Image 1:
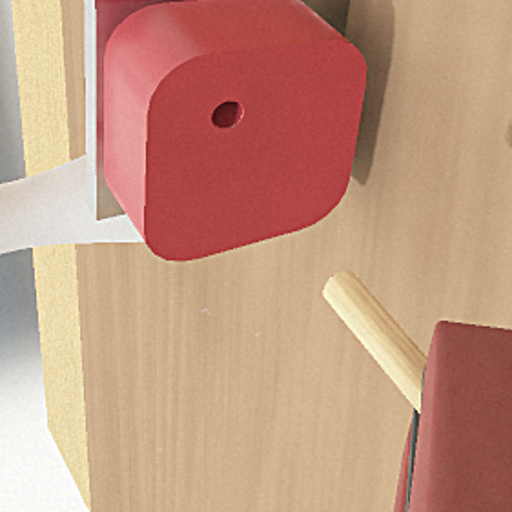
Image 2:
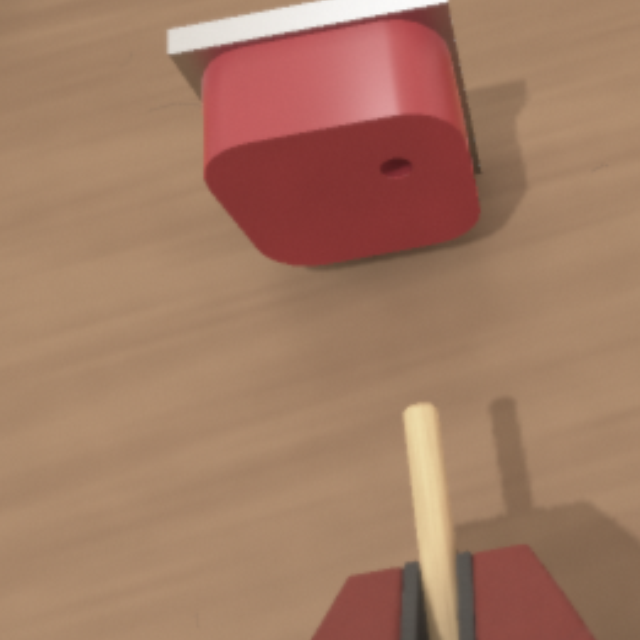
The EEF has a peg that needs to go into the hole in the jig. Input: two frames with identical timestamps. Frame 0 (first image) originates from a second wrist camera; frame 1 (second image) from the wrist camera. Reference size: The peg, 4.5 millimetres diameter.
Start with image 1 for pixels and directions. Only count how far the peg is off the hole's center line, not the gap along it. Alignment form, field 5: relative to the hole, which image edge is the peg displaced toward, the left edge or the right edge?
Left edge

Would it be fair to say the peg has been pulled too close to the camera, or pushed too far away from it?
pulled

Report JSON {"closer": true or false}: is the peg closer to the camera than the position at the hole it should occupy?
{"closer": true}

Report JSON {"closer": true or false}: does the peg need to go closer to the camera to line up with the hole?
{"closer": false}
